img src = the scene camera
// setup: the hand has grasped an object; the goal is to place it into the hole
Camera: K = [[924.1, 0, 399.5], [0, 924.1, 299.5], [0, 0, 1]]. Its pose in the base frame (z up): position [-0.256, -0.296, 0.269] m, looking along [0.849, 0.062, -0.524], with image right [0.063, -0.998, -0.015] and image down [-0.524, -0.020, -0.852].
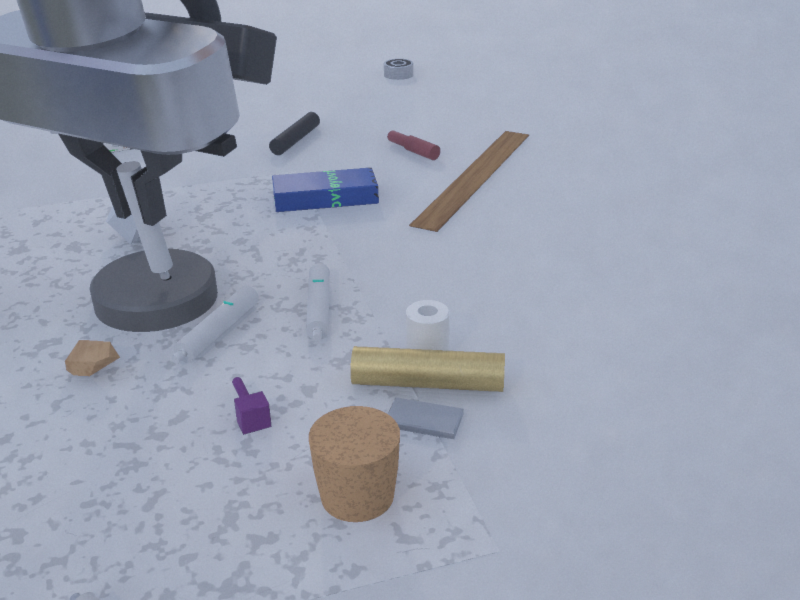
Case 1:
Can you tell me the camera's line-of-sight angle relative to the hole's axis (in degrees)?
61.0°

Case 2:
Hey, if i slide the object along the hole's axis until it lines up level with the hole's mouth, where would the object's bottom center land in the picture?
(166, 284)

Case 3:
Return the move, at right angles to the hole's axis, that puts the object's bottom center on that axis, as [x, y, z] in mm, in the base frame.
[6.6, 1.9, 0.0]

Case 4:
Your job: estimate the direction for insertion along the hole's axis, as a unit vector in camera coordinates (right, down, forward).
[0.02, 0.85, 0.52]

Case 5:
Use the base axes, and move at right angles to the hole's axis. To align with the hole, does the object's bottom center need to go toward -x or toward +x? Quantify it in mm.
+x, 6.6 mm

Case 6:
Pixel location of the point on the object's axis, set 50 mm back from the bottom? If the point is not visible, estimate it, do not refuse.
(134, 185)

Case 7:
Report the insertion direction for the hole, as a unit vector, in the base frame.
[0.00, 0.00, -1.00]

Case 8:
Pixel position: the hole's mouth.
(166, 277)

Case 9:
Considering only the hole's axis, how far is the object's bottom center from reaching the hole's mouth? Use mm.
4.2 mm

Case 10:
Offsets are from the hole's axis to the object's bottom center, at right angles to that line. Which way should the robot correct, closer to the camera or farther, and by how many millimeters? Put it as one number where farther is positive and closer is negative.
+6.8 mm

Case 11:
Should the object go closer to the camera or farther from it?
Farther

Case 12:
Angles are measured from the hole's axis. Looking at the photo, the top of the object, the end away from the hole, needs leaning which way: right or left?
right

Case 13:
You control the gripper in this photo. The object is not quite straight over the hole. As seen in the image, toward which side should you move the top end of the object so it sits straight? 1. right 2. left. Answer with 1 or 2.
1

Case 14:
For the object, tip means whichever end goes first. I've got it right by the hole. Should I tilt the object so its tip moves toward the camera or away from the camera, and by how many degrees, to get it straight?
Tip toward the camera, 2.2°

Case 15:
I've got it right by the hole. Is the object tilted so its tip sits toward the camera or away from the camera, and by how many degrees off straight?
Tip away from the camera, 2.2°

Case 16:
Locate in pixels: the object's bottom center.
(165, 277)

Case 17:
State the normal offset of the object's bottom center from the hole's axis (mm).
6.8 mm
